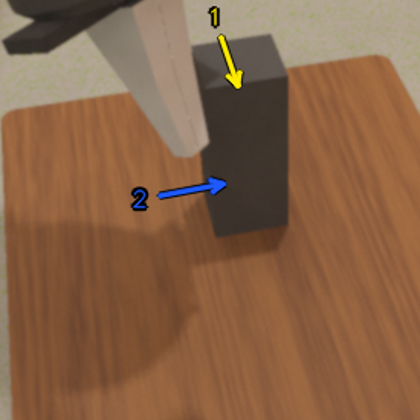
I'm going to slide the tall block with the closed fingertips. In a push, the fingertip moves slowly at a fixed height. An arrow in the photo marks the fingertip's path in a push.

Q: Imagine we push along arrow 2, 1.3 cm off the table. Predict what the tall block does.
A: It slides, and turns clockwise by about 15° (seen from above).
